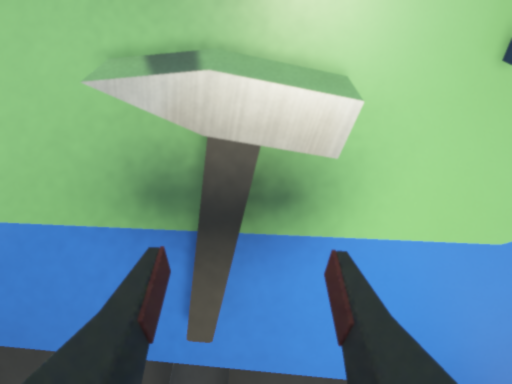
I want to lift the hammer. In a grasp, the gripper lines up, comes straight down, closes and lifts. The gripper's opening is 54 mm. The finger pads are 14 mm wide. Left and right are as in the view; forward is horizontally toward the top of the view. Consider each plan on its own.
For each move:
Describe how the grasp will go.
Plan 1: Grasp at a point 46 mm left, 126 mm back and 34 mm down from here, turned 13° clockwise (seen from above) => It swings in the fingers, since they grip too far from its center of mass.
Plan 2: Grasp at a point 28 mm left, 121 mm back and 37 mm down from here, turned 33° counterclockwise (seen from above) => It swings in the fingers, since they grip too far from its center of mass.
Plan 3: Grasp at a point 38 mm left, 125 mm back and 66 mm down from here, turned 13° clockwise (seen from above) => A finger hits the table on the way in.
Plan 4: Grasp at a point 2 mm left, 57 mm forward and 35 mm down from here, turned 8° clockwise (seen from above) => A finger hits the hammer on the way in.
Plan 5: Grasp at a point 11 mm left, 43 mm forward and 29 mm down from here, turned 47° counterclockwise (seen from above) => It's held firmly, and lifts cleanly.
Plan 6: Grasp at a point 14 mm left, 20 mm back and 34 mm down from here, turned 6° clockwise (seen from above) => It's held firmly, and lifts cleanly.
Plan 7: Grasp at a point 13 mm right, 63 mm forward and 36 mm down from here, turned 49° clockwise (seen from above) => A finger hits the hammer on the way in.
